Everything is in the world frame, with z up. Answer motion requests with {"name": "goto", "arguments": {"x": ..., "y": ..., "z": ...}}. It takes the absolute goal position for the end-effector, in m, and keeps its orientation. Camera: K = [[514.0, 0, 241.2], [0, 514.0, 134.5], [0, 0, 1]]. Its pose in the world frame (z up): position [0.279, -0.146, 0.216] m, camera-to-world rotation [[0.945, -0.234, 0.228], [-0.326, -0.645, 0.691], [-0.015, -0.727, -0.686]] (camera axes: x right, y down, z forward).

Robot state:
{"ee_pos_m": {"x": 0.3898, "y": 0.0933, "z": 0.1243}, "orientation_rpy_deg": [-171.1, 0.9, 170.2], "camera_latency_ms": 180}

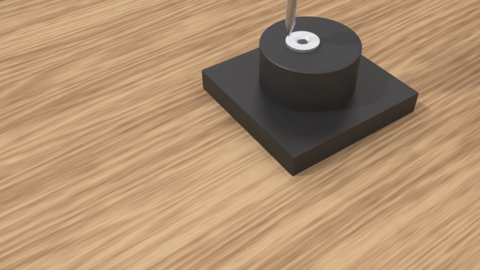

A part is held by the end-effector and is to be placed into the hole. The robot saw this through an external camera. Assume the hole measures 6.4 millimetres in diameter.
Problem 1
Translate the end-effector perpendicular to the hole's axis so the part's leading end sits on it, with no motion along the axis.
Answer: {"name": "goto", "arguments": {"x": 0.3981, "y": 0.0920, "z": 0.1243}}
